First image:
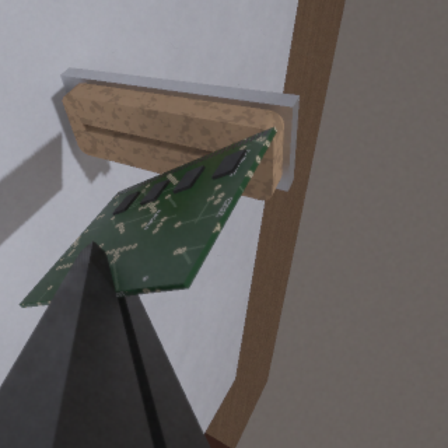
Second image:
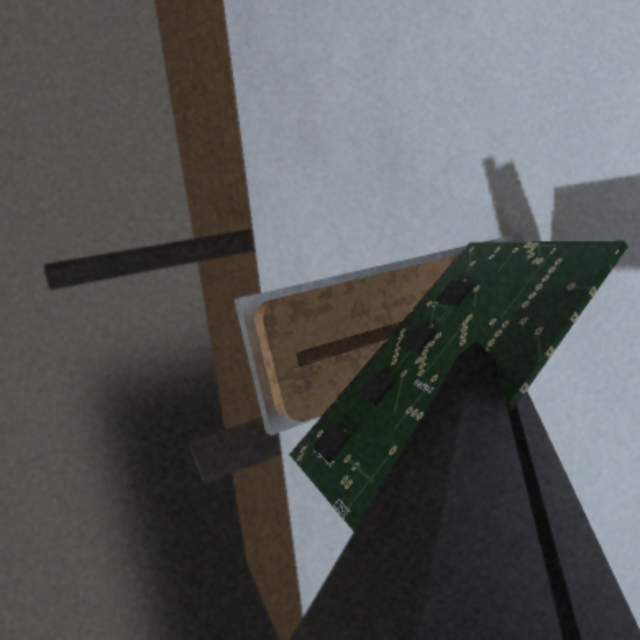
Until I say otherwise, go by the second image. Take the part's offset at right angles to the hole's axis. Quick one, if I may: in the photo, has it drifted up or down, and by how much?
Down, 4.6 mm
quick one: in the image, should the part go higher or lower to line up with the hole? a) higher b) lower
a
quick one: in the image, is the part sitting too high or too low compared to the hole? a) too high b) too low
b
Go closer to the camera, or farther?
Farther.
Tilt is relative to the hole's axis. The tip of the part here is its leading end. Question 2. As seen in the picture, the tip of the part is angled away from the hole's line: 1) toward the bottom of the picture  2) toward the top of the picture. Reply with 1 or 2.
2
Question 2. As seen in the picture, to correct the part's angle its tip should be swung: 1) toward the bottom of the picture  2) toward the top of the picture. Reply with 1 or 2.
1
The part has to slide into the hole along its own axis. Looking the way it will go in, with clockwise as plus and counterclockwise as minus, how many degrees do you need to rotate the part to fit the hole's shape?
+34°
